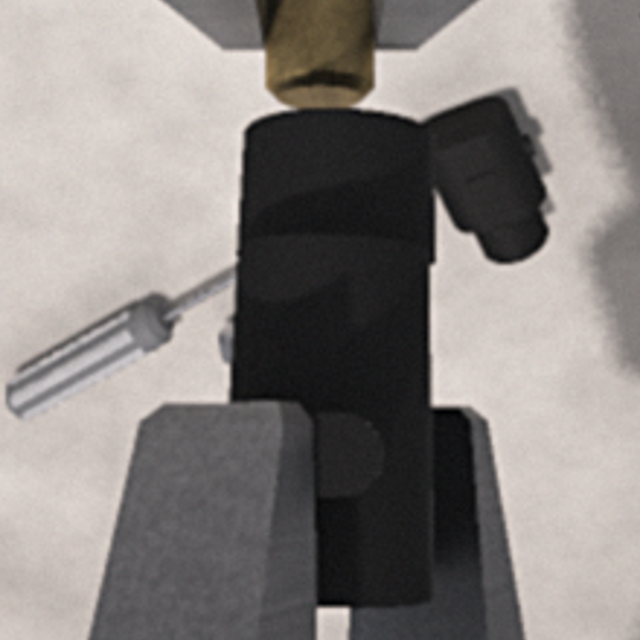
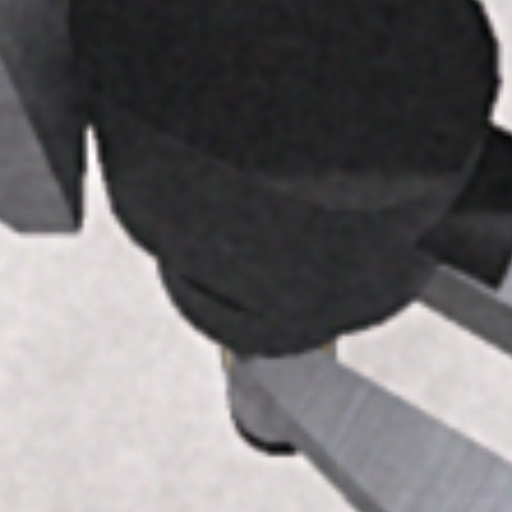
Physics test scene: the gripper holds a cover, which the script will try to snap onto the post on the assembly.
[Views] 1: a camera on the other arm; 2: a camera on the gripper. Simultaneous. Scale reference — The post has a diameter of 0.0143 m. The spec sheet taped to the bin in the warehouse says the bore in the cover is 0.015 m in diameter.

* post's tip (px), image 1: (319, 98)
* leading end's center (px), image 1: (338, 134)
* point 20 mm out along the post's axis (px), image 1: (319, 257)
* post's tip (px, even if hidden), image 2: (270, 228)
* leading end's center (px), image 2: (272, 241)
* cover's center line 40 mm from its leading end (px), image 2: (281, 85)
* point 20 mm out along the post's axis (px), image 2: (266, 163)
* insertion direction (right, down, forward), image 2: [0.00, 0.38, 0.93]
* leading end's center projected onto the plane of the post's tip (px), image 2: (273, 256)
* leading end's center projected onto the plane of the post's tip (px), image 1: (338, 94)

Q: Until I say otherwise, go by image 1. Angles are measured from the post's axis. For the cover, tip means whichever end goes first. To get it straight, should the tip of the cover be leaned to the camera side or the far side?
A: Lean it 2° to the camera side.

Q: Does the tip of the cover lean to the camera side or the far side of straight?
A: It leans to the far side, by 2°.

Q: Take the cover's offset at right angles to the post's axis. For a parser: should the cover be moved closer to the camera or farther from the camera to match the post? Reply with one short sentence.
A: It should be moved farther from the camera.

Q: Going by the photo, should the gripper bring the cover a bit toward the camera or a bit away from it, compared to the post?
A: A bit away from the camera, 1.8 mm.

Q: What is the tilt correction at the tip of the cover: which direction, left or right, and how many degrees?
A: Left, 2°

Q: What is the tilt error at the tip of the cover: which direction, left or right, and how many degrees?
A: Right, 2°
